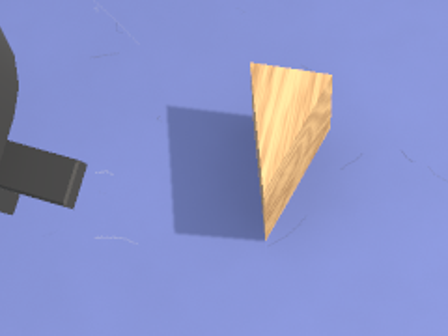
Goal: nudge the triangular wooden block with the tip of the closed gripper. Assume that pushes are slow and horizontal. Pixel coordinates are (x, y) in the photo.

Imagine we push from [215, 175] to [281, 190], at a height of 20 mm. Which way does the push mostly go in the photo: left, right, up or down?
right

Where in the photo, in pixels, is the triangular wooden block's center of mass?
[282, 135]

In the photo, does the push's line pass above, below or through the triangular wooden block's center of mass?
Below it

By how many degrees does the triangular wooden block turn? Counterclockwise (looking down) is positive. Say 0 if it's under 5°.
28
